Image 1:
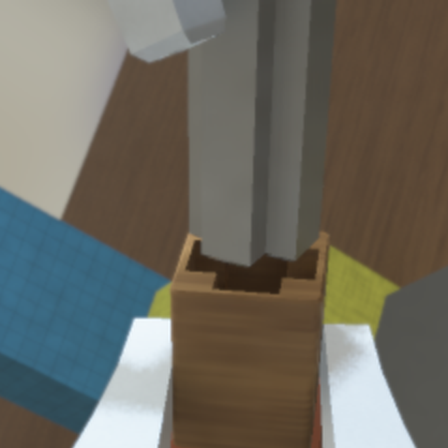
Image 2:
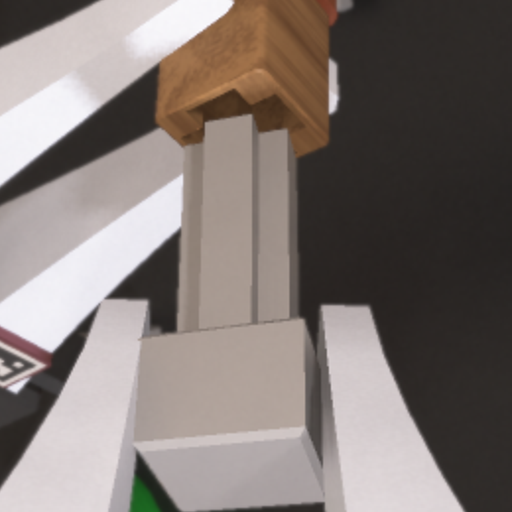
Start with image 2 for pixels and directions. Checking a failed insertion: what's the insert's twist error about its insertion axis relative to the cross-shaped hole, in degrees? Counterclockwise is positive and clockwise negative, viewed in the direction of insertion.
-21.3°
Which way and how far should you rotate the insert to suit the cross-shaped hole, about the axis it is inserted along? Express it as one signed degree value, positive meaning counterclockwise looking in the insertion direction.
+21.3°
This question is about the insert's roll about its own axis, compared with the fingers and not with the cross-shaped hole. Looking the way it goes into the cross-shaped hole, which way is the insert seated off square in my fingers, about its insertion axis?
Counterclockwise
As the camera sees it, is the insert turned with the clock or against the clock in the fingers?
against
